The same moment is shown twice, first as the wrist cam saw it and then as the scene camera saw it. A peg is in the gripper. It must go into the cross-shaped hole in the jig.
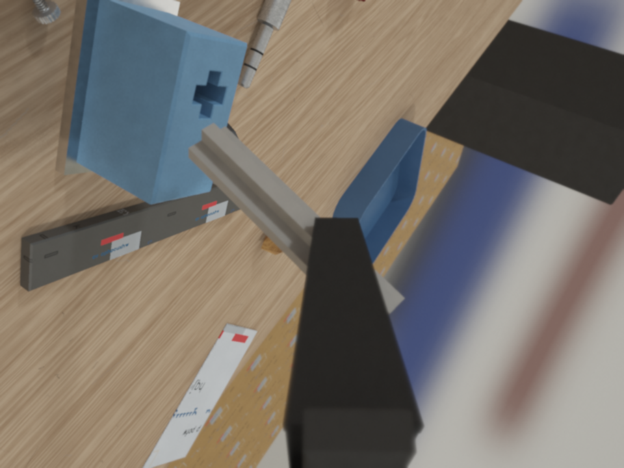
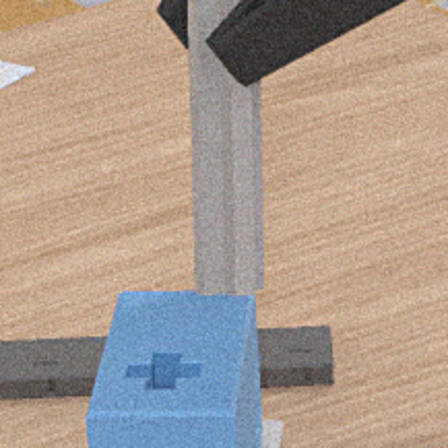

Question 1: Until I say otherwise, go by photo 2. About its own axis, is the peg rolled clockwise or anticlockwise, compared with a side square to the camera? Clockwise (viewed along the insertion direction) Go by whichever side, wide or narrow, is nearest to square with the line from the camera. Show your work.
Across its tip, its midline runs from (199, 294) to (259, 287)
Square to the camera, that would run from (196, 291) to (263, 290)
So it's rolled about 27° anticlockwise
=> Anticlockwise
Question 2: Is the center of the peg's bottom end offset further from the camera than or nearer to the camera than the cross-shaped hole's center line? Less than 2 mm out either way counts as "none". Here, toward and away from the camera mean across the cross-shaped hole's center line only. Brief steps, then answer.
Photo 2: tip at (229, 290), cross-shaped hole at (163, 369)
Photo 1: tip at (207, 141), cross-shaped hole at (210, 95)
Let g be the gap along the axis, d the offset away from photo 2's camera, and s the offset to the right in photo 2
s ≈ 14.8 mm
In photo 2 it looks 14.9 mm out along the axis: 0.88 g + 0.48 d - 0.01 s = 14.9
In photo 1 it looks 12.7 mm across the axis (down is positive): 0.93 d + 0.36 s = 12.7
Solving: g = 12.8 mm, d = 7.9 mm
=> Further
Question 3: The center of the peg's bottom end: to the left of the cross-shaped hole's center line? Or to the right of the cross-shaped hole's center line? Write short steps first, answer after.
Tip at (229, 290), cross-shaped hole at (163, 369)
Gap along the axis ≈ 12.8 mm
Pushed straight in, it lands at (233, 346)
Its miss has a component of 71.4 px to the right
Scale that way ≈ 4.83 px/mm
Offset = 71.4 / 4.83 = 14.8 mm
=> Right
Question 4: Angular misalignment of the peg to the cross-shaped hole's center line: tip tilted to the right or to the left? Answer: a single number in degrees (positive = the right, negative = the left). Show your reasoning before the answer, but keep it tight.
Tip at (229, 290)
50 mm back along its center line: (224, 42)
If it were straight, that would be at (214, 59)
The difference has a component of 12.1 px to the right
At about 5.09 px/mm, that's 12.1 / 5.09 = 2.4 mm
Its tail end leans asin(2.4 / 50) = 3° that way, so its tip points to the left
=> -3
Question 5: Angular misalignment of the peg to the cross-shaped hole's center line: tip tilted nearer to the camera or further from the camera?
Nearer
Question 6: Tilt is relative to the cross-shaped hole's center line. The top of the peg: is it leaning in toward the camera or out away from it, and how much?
Out away from the camera, 17 degrees
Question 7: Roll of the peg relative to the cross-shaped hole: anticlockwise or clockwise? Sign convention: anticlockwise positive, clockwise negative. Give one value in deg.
33
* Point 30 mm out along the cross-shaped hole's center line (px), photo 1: (286, 129)
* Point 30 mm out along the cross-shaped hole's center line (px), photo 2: (152, 237)
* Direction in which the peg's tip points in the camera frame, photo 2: [0.03, 0.96, 0.27]
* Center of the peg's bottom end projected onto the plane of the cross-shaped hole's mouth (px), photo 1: (174, 125)
